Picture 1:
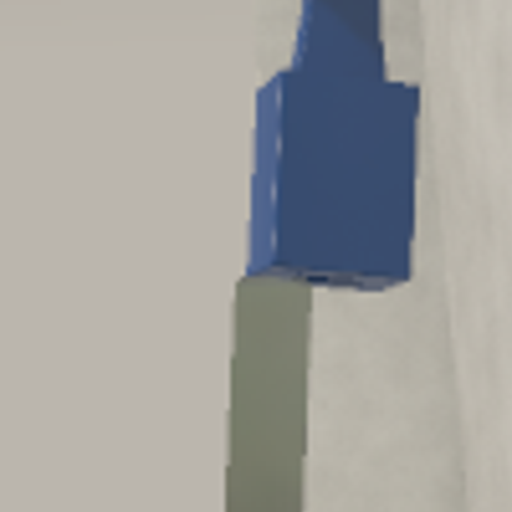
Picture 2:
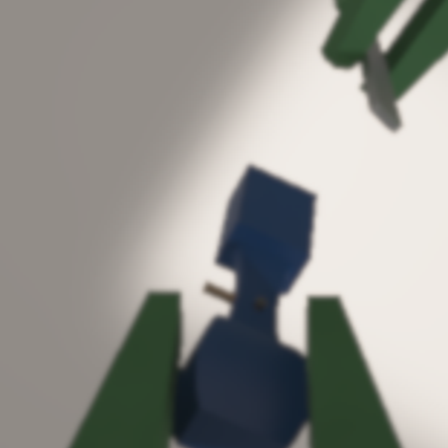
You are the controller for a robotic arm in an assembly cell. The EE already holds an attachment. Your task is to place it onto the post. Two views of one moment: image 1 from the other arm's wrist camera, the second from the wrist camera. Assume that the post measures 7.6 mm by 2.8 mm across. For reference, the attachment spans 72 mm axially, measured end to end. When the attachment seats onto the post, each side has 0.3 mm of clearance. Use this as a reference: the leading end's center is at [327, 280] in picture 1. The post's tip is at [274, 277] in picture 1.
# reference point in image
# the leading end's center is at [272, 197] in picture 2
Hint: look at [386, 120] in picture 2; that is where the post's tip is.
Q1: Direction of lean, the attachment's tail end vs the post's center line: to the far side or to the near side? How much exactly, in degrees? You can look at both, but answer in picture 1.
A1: far side, 7 degrees
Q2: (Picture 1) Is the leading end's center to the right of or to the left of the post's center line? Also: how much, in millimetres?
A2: right, 5.6 mm
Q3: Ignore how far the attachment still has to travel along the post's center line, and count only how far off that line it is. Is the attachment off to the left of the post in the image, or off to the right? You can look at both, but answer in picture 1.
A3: It's off to the right.
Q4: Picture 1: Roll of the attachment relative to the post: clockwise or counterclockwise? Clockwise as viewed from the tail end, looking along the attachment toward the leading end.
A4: counterclockwise
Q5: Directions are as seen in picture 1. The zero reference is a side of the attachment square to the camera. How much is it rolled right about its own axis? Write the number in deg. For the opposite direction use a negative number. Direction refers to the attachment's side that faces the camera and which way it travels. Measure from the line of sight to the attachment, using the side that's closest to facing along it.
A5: 17
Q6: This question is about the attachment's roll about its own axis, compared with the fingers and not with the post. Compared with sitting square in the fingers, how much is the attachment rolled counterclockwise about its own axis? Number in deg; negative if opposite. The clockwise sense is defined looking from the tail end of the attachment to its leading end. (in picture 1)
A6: -25
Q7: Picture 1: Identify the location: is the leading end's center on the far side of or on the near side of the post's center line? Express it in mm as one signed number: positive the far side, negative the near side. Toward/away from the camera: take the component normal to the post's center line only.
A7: 29.3
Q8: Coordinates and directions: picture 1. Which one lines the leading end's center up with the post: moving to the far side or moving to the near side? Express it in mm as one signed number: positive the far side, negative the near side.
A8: -29.3
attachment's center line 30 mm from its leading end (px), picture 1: [340, 27]
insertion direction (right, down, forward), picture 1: [-0.05, 1.00, -0.05]
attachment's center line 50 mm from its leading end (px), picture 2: [247, 353]
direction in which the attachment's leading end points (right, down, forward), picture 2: [0.13, -0.47, 0.87]
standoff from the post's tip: 1.1 mm
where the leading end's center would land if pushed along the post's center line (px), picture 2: [272, 195]
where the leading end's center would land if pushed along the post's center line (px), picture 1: [327, 289]
